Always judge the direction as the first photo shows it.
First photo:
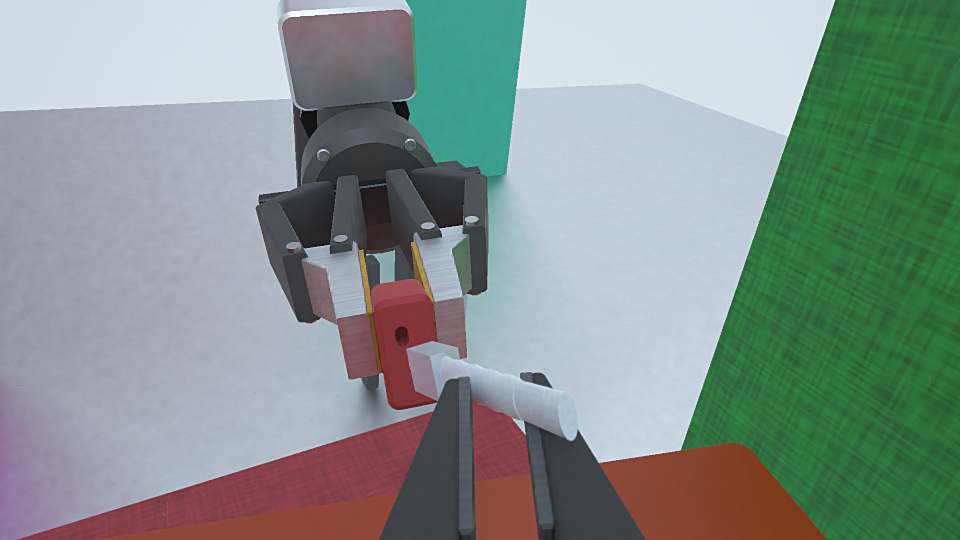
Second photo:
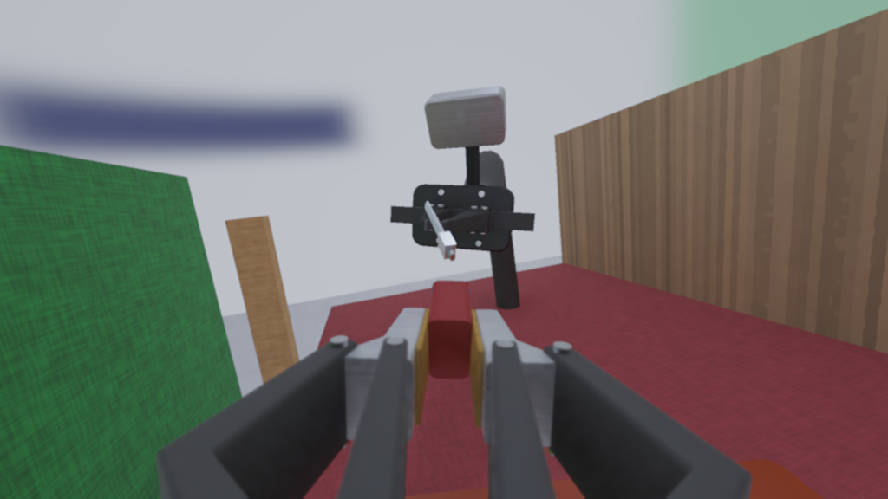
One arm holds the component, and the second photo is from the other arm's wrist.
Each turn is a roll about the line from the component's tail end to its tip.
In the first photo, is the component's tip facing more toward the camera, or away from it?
away

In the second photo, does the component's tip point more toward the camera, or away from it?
toward

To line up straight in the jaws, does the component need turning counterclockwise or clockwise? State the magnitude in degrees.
8 degrees clockwise
